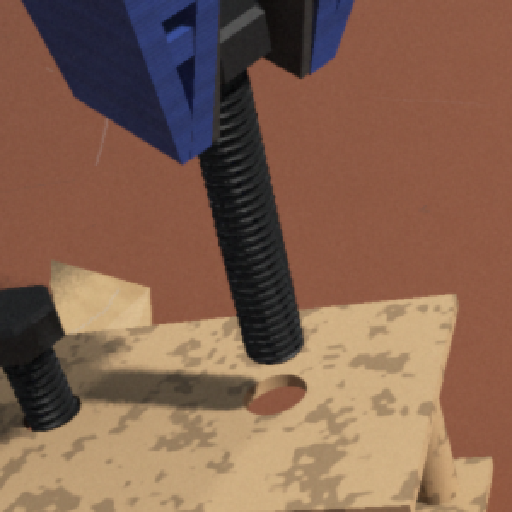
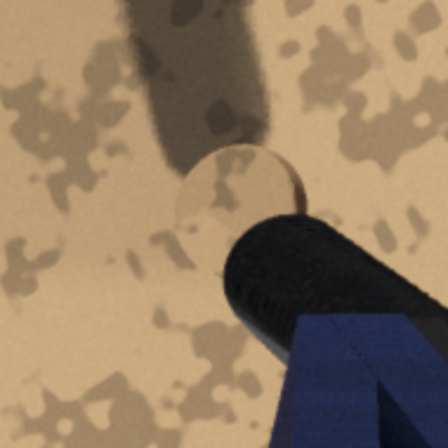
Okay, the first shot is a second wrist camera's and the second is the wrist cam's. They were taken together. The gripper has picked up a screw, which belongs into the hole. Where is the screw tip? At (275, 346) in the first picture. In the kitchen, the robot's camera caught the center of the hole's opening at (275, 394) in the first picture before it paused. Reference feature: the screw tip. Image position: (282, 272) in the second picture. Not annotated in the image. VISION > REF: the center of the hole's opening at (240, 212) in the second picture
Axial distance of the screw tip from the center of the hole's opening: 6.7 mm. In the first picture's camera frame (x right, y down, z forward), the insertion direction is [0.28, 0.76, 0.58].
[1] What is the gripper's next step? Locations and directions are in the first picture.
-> Tilt the screw's rear end 3 degrees left and 8 degrees away from the camera, pivoting on its leading end. Shift the screw 1 mm left and 2 mm away from the camera. Then guide it straight in.

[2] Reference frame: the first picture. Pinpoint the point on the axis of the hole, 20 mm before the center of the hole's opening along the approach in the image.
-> (220, 225)

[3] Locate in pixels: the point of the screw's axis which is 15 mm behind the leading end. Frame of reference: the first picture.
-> (246, 222)

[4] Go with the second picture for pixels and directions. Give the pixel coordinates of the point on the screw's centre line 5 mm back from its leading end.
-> (315, 299)

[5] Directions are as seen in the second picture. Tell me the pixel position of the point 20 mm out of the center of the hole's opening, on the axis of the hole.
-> (401, 243)

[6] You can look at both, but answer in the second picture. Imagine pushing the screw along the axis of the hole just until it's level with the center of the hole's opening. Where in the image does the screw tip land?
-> (237, 260)

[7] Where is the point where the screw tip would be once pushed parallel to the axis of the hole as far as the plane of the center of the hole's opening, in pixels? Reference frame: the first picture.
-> (292, 400)

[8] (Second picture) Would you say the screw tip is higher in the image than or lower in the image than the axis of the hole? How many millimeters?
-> 2 mm lower

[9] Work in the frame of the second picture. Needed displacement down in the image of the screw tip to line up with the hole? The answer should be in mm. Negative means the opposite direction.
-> -2
